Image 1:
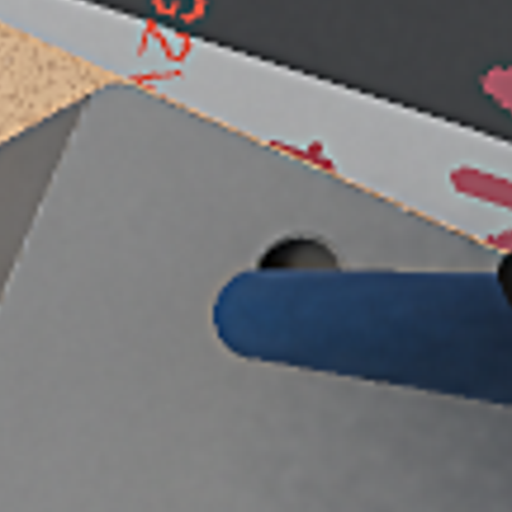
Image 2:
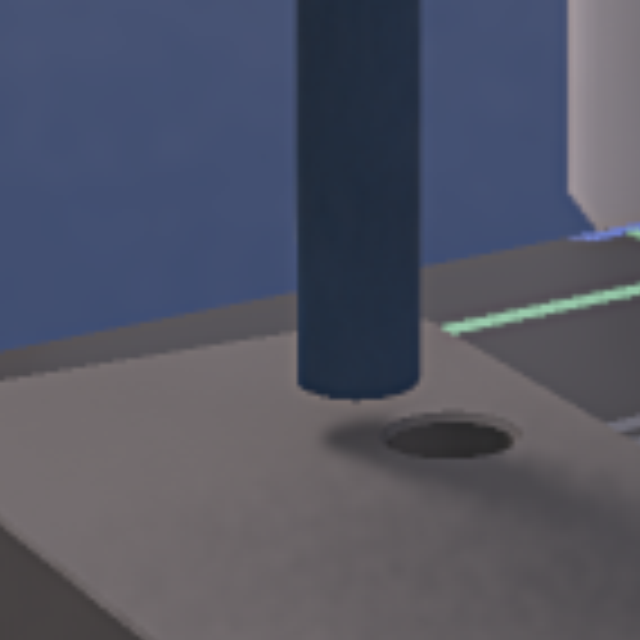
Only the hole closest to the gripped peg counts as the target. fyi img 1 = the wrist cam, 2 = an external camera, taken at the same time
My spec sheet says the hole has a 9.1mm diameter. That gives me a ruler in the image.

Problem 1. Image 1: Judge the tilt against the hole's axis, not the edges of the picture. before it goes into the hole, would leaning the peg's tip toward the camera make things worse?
yes
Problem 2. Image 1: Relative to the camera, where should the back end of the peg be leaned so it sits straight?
Toward the camera
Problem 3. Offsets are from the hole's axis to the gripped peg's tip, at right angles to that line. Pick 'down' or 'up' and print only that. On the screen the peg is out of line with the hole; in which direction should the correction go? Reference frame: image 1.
up
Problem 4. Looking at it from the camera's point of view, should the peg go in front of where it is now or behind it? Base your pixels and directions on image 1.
behind
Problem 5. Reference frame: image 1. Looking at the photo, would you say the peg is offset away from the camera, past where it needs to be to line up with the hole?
No
